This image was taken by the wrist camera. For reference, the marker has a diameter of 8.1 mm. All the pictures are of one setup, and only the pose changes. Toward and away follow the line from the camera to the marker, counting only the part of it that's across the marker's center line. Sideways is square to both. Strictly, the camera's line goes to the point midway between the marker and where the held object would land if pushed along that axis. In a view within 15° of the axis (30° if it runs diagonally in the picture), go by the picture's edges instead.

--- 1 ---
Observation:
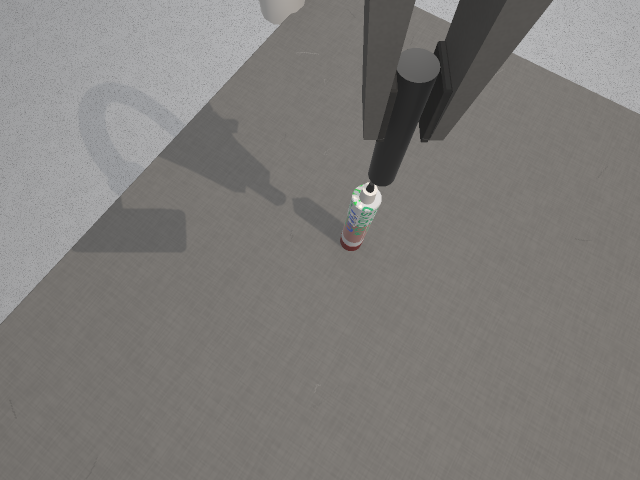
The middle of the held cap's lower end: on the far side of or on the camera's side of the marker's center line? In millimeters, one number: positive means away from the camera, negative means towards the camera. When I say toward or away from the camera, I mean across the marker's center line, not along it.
-7.0
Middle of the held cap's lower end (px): [381, 174]
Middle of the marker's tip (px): [372, 183]
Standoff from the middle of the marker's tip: 21.4 mm

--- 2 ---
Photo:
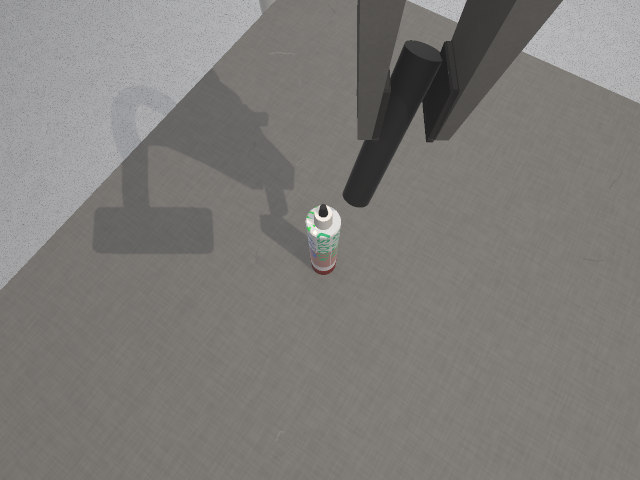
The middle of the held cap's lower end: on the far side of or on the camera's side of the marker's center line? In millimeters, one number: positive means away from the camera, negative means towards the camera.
4.2
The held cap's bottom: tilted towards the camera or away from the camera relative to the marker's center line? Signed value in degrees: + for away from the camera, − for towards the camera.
-22
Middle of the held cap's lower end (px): [355, 197]
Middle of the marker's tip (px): [323, 206]
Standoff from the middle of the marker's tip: 2.3 mm

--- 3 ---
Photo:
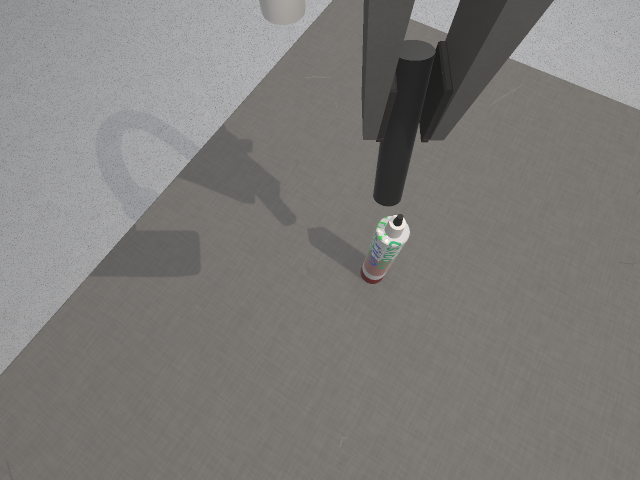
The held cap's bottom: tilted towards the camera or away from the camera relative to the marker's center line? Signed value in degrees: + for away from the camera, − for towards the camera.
-12
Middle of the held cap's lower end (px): [387, 196]
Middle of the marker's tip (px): [400, 216]
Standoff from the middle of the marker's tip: 12.5 mm

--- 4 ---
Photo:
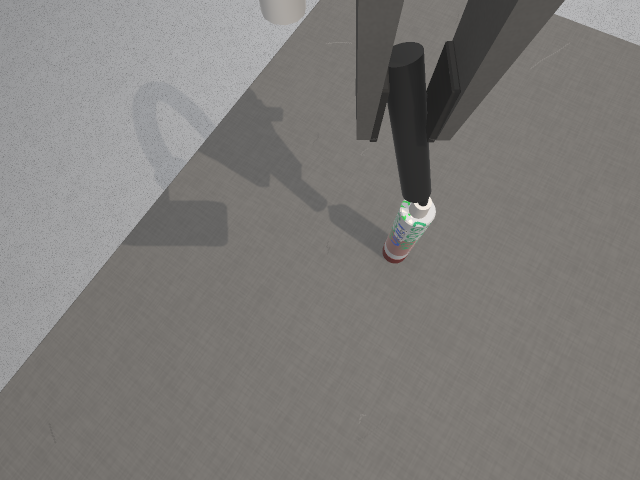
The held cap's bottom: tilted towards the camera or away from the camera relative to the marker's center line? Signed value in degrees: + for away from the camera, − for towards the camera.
-8
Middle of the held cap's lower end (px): [416, 192]
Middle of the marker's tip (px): [426, 195]
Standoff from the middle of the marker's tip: 3.0 mm

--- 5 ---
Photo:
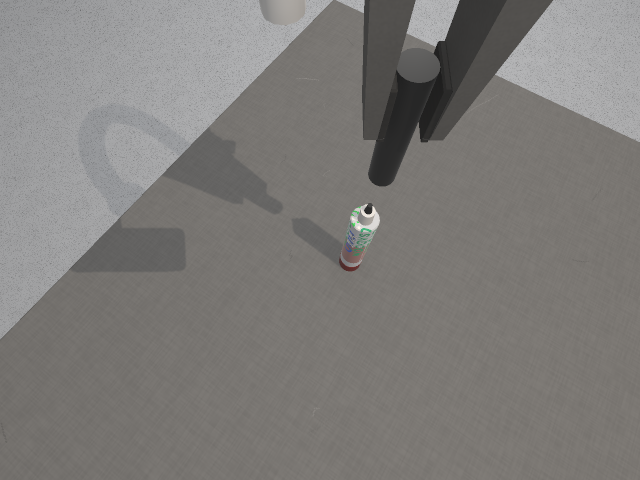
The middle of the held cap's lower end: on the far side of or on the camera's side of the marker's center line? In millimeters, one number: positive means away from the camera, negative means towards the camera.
-0.2
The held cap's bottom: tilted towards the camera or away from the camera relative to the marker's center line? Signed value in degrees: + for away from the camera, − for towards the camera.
4
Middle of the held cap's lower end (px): [381, 174]
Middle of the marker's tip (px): [370, 205]
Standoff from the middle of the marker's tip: 27.2 mm
